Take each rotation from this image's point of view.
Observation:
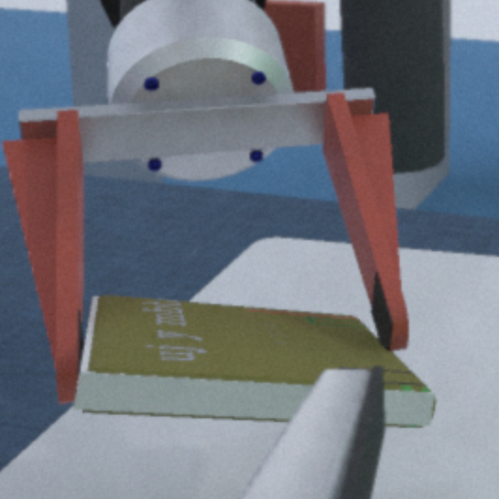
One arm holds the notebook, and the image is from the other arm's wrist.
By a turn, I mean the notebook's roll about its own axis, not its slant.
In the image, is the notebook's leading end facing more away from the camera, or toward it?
toward
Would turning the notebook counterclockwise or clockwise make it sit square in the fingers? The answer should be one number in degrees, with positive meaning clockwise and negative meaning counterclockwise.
-13
